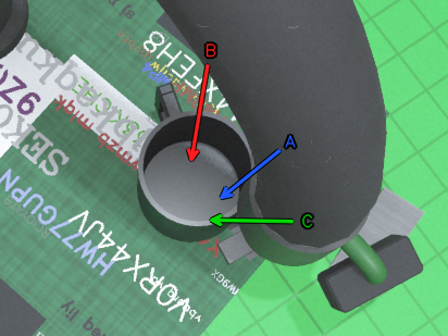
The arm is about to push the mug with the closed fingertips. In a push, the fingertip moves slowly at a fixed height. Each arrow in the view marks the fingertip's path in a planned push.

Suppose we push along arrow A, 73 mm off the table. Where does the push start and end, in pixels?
From [278, 151] to [222, 197]

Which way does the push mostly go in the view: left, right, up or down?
left

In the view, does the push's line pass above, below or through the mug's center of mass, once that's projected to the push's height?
Below it

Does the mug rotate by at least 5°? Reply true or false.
true
